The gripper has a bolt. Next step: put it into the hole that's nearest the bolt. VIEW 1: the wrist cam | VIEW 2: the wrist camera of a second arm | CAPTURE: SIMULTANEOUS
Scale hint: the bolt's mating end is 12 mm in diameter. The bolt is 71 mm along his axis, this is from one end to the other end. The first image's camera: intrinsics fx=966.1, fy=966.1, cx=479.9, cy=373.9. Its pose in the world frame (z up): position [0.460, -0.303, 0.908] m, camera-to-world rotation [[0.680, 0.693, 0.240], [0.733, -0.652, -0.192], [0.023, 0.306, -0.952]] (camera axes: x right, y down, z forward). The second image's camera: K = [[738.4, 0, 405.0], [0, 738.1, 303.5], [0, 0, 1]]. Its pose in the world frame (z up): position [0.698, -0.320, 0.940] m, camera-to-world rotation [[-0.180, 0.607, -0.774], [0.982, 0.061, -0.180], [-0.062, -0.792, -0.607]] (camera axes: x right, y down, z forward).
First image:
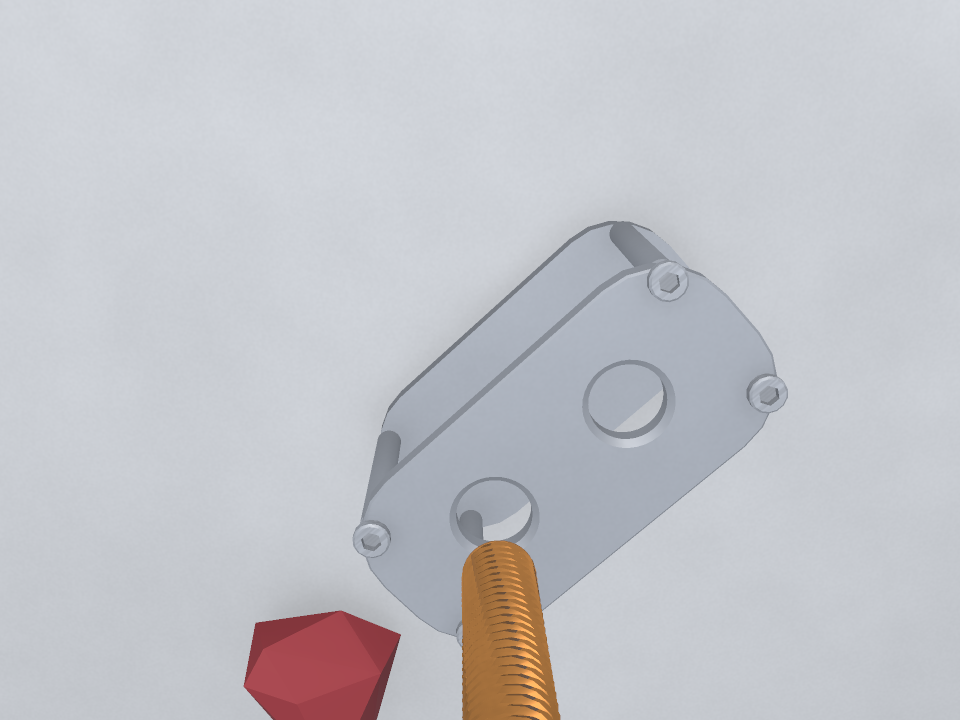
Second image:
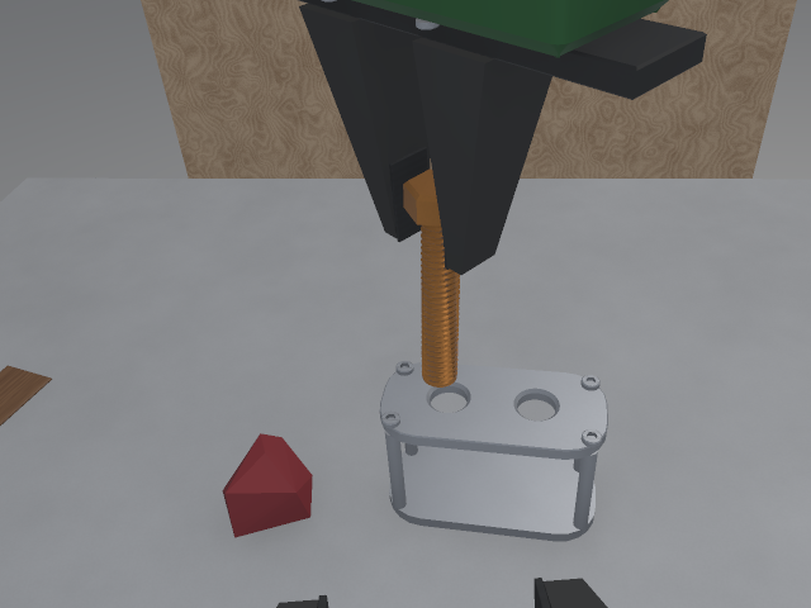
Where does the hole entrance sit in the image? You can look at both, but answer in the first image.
x=494, y=518
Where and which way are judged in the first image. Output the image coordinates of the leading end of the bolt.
x=498, y=572
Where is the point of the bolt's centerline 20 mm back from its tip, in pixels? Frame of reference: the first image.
x=504, y=637
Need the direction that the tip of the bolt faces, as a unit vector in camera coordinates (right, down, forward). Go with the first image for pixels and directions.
[-0.02, -0.25, 0.97]
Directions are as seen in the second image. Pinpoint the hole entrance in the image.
x=448, y=396
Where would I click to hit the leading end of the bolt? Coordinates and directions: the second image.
x=439, y=376
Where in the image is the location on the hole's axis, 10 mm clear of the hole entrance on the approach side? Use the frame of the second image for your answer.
x=447, y=375
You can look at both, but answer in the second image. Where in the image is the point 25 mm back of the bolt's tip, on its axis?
x=440, y=315
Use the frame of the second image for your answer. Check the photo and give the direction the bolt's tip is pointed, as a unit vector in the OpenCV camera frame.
[0.02, 0.82, 0.58]
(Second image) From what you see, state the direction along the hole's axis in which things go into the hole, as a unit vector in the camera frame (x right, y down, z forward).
[0.06, 0.79, 0.61]
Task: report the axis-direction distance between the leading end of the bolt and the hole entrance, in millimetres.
12.0
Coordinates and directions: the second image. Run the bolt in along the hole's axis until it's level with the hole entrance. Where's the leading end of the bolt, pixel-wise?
x=440, y=402
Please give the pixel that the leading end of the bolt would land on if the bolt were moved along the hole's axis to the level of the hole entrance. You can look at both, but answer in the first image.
x=495, y=537
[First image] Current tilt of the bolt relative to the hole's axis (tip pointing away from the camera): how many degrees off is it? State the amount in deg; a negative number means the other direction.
3
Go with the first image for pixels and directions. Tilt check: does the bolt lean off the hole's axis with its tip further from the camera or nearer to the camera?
further
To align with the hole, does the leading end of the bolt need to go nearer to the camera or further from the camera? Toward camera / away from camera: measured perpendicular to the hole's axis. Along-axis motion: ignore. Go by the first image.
nearer
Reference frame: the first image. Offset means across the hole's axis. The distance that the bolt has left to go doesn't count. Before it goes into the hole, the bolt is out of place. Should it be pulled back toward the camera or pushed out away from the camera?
Pulled back
